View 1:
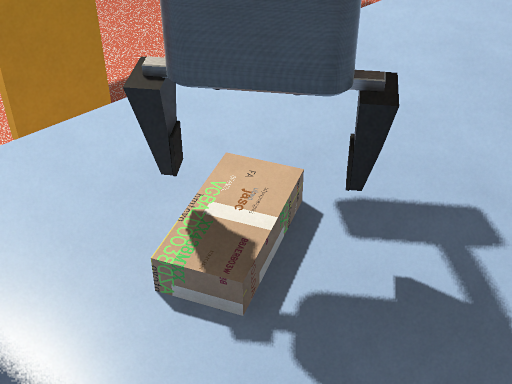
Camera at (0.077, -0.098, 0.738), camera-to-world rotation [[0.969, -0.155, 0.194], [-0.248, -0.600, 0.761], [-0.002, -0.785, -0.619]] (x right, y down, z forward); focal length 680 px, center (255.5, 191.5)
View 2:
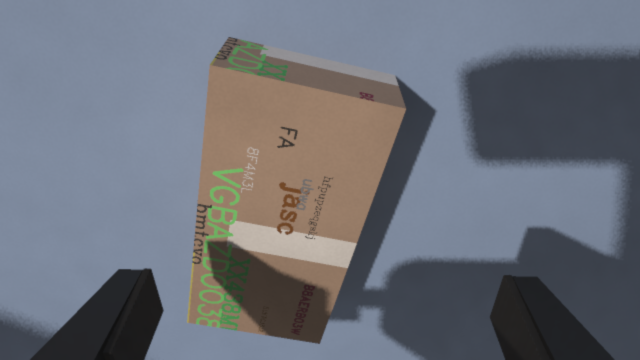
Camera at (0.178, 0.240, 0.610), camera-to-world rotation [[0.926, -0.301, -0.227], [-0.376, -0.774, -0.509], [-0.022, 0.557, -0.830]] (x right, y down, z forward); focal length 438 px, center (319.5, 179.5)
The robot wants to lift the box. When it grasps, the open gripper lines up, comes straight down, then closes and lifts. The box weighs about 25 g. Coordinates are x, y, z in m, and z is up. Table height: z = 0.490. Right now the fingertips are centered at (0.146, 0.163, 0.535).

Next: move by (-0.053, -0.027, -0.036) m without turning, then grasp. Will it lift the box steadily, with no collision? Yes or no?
No

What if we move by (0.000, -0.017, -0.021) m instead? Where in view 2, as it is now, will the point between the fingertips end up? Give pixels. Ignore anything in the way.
(346, 273)
